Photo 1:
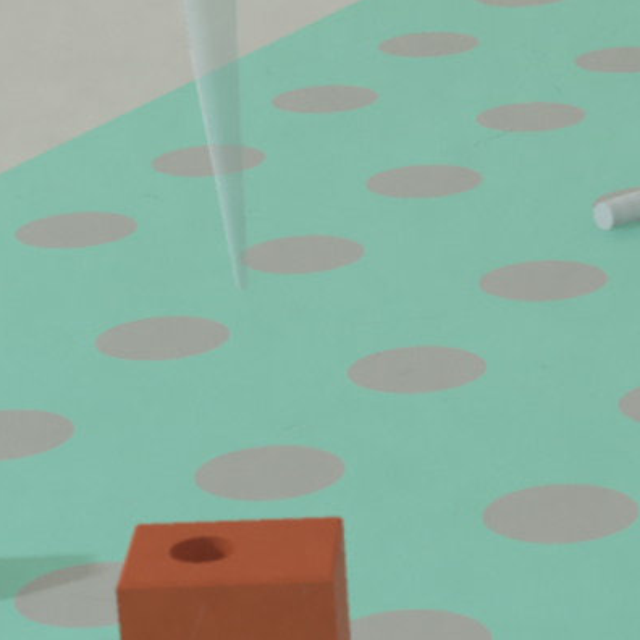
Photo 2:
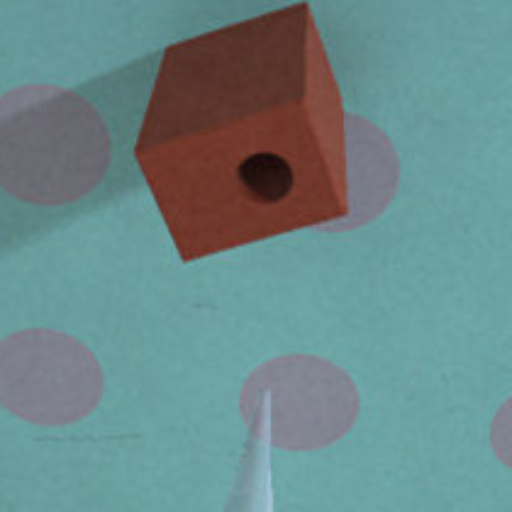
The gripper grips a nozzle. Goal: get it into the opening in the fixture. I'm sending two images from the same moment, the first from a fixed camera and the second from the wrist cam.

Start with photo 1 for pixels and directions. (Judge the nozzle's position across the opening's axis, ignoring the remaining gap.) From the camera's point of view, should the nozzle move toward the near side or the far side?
Toward the near side.

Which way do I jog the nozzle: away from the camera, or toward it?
toward

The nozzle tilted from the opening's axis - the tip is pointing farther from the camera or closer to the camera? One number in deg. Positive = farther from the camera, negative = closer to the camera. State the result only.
8

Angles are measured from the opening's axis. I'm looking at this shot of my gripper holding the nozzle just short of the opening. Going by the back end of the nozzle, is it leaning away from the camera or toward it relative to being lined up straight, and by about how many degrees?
Toward the camera, 8°

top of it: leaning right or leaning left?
left

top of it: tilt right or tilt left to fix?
right
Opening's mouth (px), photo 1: (202, 549)
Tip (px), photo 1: (242, 287)
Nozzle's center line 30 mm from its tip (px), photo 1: (218, 84)
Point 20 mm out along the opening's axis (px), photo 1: (192, 408)
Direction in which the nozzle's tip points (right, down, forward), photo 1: [0.07, 0.90, 0.43]
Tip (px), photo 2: (264, 393)
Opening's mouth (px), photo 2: (264, 178)
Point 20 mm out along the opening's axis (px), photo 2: (259, 239)
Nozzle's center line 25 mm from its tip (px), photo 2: (252, 483)
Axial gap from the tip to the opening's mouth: 30.1 mm
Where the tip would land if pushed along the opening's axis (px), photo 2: (271, 286)
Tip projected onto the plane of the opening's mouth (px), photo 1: (257, 494)

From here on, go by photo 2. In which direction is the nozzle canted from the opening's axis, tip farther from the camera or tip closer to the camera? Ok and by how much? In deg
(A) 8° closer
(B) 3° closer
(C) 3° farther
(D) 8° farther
D

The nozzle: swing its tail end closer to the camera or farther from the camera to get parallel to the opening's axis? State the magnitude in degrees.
Farther, 8°
